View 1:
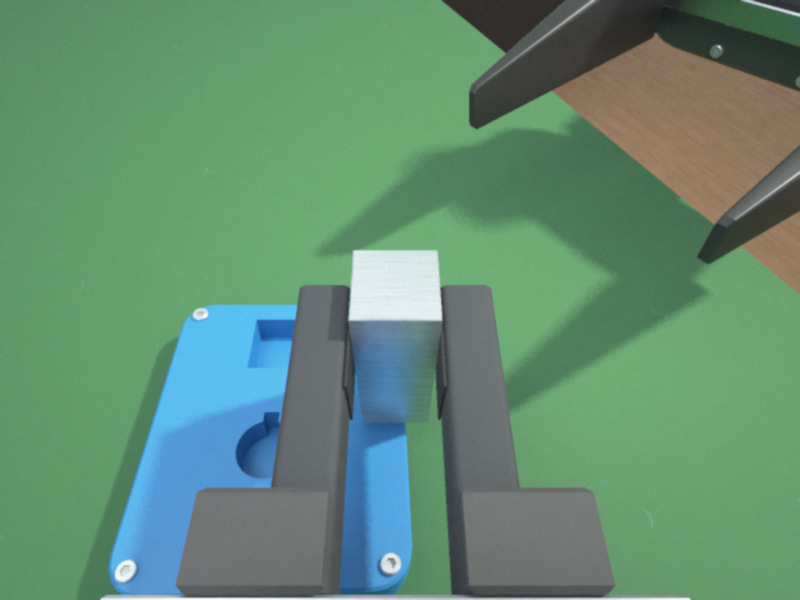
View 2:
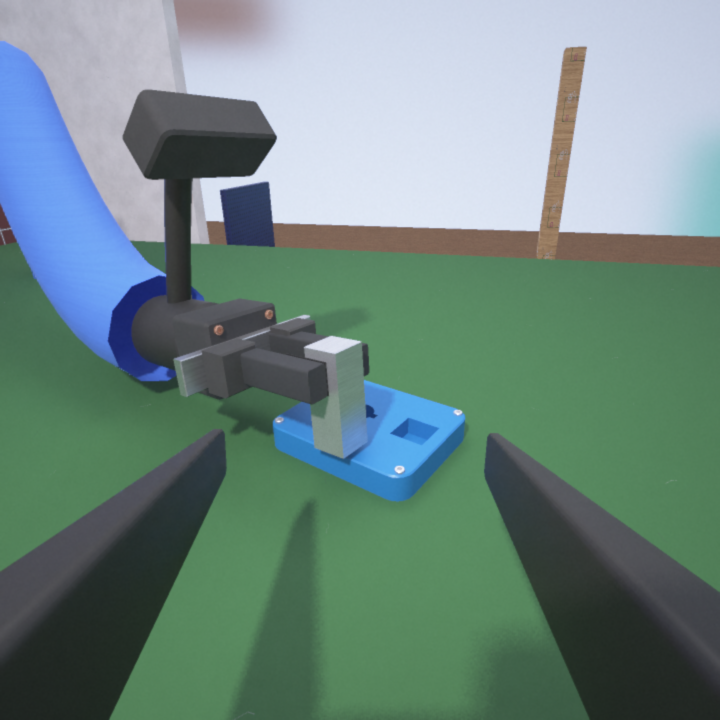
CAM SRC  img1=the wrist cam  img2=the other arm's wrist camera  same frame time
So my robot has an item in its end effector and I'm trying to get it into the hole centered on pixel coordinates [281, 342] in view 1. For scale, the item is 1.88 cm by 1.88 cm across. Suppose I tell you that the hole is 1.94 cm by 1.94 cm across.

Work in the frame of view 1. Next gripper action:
Tilt the item's upper end 3.0 deg right and 4.2 deg farther from the camera, pivoting on its bottom. Shift the item 0.0336 m left and 0.0255 m farther from the camera. Then guide it straight in.
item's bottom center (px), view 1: (395, 392)
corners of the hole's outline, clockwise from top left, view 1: (256, 319), (313, 319), (309, 367), (247, 368)
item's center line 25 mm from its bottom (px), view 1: (395, 350)
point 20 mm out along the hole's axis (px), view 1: (272, 303)
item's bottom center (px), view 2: (341, 445)
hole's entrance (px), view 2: (414, 430)
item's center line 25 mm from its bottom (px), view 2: (337, 399)
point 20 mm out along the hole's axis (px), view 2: (416, 398)
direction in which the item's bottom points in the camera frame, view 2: [0.06, 0.94, 0.35]
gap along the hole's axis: 0.0034 m
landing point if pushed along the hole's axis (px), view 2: (341, 450)
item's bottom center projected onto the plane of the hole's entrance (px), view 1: (394, 398)
